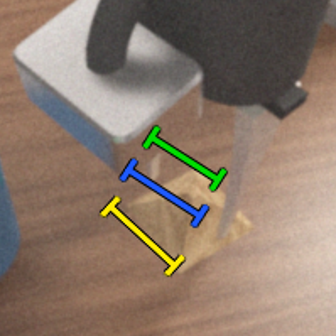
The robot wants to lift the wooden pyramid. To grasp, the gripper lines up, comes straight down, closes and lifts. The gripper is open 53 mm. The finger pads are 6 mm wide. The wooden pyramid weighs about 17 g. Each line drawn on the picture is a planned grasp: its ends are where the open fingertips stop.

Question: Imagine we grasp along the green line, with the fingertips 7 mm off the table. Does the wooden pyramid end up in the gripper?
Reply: No
